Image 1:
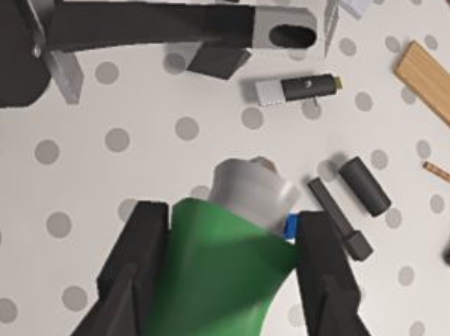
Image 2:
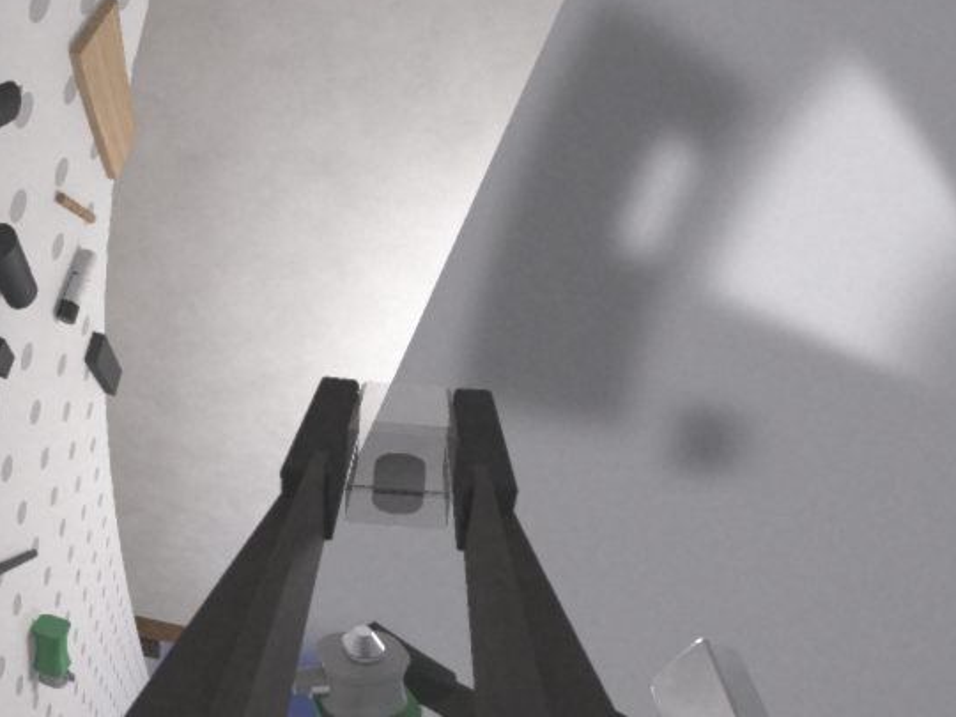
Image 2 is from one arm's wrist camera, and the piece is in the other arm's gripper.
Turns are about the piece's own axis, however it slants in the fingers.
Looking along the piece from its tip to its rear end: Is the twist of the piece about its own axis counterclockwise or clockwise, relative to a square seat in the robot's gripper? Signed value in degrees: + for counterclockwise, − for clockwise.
23

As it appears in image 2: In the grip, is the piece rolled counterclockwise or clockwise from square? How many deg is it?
counterclockwise, 23 degrees

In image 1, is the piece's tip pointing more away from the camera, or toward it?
away
